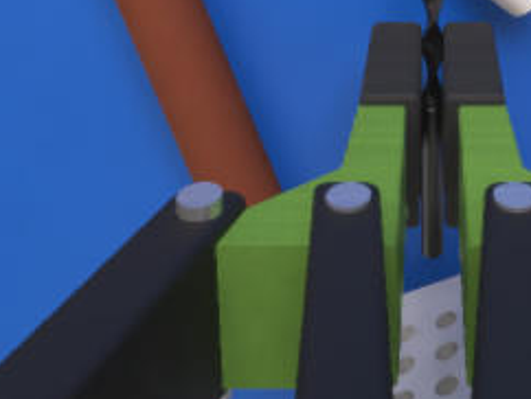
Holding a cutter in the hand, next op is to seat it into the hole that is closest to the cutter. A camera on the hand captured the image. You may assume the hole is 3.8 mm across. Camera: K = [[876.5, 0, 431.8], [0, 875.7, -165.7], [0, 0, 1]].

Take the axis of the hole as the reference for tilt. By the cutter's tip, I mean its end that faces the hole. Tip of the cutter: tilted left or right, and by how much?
Left by 20°

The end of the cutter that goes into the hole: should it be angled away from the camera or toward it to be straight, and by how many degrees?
Toward the camera, 8°

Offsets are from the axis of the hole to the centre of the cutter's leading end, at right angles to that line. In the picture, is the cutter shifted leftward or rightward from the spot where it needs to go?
It's shifted rightward.

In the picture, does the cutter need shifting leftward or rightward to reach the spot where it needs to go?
It needs shifting leftward.
